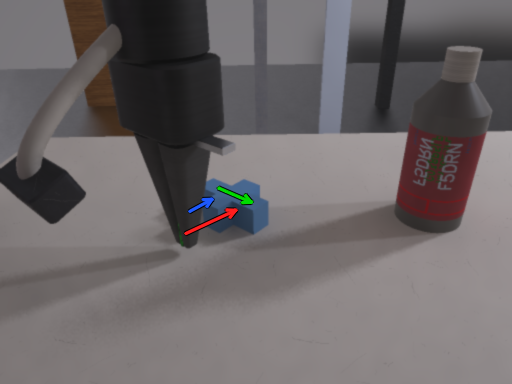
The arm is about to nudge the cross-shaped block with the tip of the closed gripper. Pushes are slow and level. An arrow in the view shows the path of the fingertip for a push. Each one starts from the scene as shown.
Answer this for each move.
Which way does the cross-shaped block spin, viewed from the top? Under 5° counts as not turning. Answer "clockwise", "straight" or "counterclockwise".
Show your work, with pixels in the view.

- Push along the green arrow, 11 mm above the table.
Center of mass: (232, 204)
Path: (218, 188) to (251, 202)
Looking along the push, its line passes 21 mm left of the center of mass.
Pushing on the left turns it clockwise.
Answer: clockwise

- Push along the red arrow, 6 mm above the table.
Center of mass: (232, 204)
Path: (185, 233) to (235, 210)
The line of the push goes through the center of mass.
That leaves almost no lever to turn it.
Answer: straight
